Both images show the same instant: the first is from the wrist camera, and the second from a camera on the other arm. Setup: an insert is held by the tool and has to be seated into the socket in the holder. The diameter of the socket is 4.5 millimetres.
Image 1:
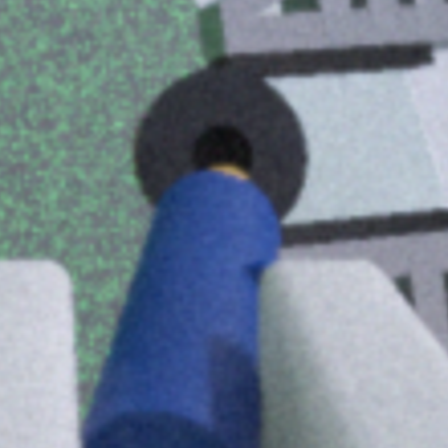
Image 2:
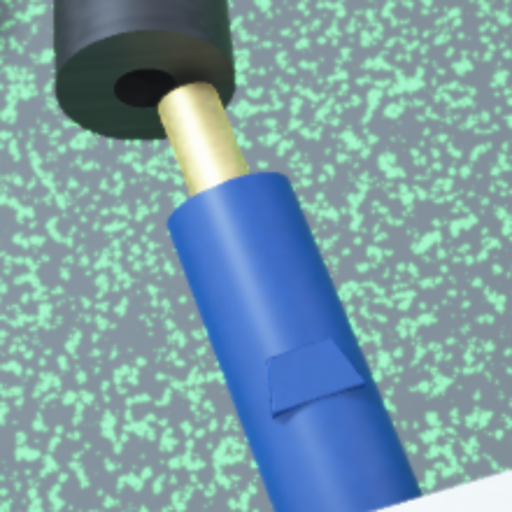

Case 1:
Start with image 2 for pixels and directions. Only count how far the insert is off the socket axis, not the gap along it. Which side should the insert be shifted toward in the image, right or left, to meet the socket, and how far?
Left, 2.7 mm
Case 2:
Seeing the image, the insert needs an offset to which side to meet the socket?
The left
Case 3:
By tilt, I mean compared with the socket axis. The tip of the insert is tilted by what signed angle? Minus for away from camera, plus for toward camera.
+11°
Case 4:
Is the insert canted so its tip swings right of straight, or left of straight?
Left
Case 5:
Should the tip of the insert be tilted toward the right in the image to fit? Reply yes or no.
yes
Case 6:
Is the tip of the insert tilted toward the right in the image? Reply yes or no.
no
